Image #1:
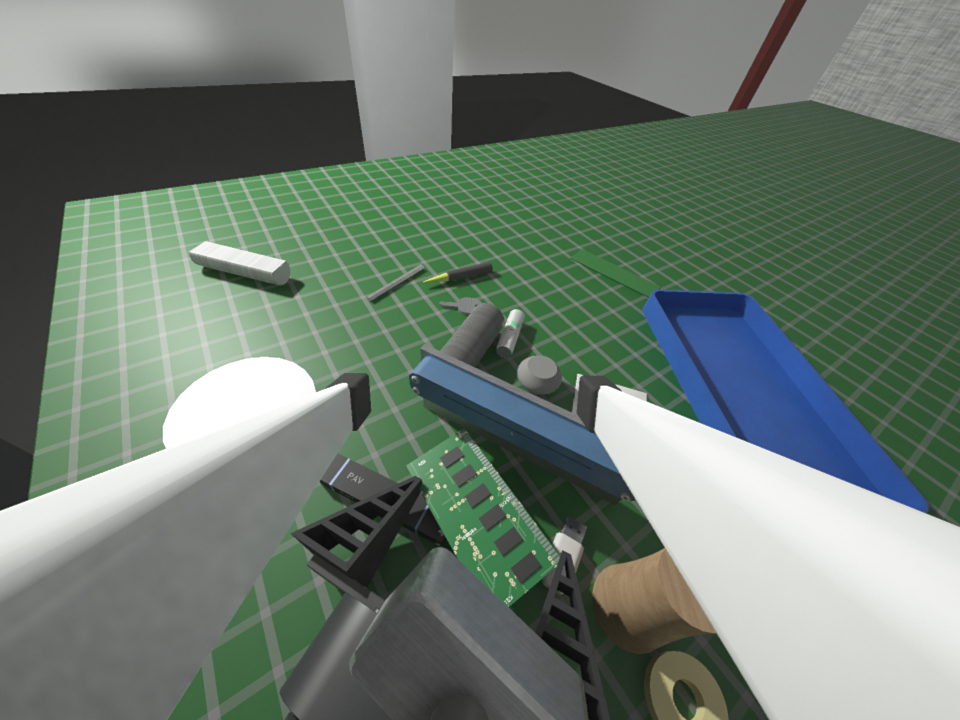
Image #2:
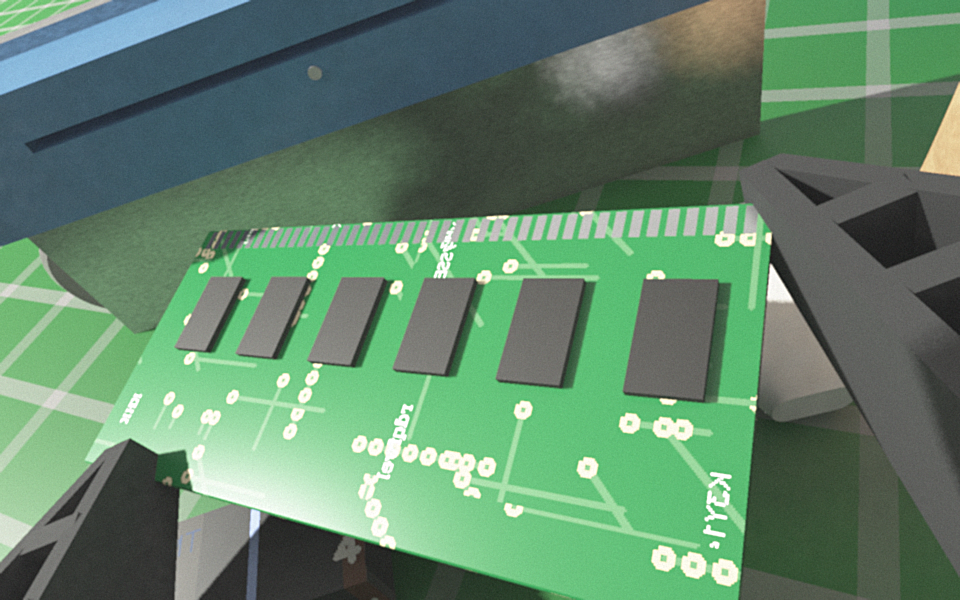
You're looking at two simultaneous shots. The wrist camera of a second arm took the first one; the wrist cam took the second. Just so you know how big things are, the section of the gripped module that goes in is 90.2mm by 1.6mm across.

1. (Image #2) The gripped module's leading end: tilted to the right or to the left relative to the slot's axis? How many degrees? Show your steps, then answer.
Leading end at (421, 223)
30 mm back along its center line: (344, 426)
If it were straight, that would be at (441, 398)
The difference has a component of 92.7 px to the left
At about 8.87 px/mm, that's 92.7 / 8.87 = 10.5 mm
Its back end leans asin(10.5 / 30) = 20° that way, so its leading end points to the right
So: 20° right
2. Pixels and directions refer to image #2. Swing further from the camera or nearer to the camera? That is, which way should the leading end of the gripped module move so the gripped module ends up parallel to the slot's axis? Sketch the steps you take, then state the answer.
If it were straight, the gripped module would be seen about 39° from end-on
It's seen about 60° from end-on
Its back end leans 60 - 39 = 21° further from the camera, so its leading end points nearer to the camera
So: further
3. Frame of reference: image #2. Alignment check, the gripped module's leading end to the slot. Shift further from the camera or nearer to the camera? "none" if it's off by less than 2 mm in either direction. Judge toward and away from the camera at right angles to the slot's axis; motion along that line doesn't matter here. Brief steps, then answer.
Image #2: leading end at (421, 223), slot at (302, 48)
Image #1: leading end at (507, 485), slot at (513, 430)
Let g be the gap along the axis, d the offset away from image #2's camera, and s the offset to the right in image #2
s ≈ 16.3 mm
In image #2 it looks 18.8 mm out along the axis: 0.42 g + 0.89 d - 0.18 s = 18.8
In image #1 it looks 28.3 mm out along the axis: 0.86 g + 0.49 d + 0.16 s = 28.3
Solving: g = 21.8 mm, d = 14.1 mm
So: nearer
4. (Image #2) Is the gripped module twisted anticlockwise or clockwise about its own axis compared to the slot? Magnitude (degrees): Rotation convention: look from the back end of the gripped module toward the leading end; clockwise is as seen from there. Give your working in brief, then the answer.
Across its leading end, its midline runs from (221, 232) to (751, 207)
Matched to the slot, that would run from (194, 209) to (752, 242)
So it's rolled about 9° anticlockwise
So: 9° anticlockwise
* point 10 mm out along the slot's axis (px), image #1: (506, 444)
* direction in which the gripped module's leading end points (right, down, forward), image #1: [0.82, -0.49, 0.28]
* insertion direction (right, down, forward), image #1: [0.46, -0.64, 0.61]
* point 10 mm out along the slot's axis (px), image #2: (298, 81)
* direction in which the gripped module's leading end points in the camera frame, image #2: [0.27, -0.87, 0.42]
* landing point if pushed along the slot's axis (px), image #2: (411, 139)
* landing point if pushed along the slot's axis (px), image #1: (522, 454)
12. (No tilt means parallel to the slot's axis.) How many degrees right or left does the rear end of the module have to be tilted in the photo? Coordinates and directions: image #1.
27° right.
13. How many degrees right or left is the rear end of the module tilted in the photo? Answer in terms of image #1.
27° left.
